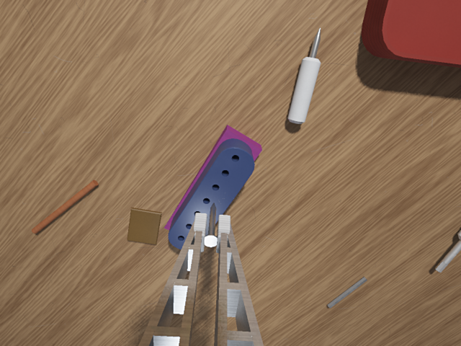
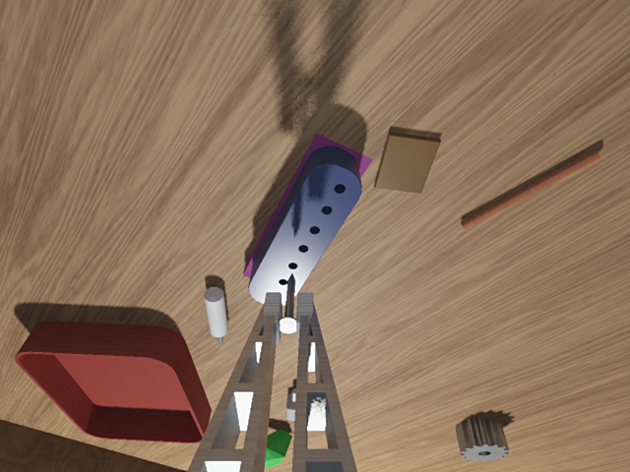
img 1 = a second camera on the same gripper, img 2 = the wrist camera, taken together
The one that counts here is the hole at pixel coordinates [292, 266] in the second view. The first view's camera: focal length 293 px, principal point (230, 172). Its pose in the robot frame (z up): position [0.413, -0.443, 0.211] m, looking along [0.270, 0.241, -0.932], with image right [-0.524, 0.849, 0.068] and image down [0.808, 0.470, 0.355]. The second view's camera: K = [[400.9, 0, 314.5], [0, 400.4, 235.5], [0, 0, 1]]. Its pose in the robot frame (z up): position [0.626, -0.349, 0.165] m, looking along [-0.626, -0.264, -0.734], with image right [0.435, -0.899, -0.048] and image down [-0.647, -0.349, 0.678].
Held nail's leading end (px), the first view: (213, 202)
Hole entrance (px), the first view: (215, 187)
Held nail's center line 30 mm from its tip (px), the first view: (211, 234)
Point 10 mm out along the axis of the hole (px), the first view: (215, 194)
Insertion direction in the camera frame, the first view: [-0.01, -0.44, 0.90]
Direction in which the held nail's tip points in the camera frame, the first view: [0.00, -0.52, 0.85]
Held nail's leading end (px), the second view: (292, 273)
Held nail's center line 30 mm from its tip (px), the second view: (288, 316)
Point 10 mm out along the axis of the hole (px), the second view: (292, 279)
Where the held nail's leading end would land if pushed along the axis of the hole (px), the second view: (293, 258)
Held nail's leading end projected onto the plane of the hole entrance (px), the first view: (214, 194)

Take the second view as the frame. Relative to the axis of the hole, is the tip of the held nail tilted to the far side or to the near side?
Far side

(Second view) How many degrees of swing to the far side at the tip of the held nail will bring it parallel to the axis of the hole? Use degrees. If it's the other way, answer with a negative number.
-6

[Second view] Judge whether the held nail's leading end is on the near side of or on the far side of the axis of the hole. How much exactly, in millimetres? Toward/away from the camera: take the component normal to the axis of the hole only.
Near side, 5.4 mm

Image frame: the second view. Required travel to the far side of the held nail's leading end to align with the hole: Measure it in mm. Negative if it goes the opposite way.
+5.4
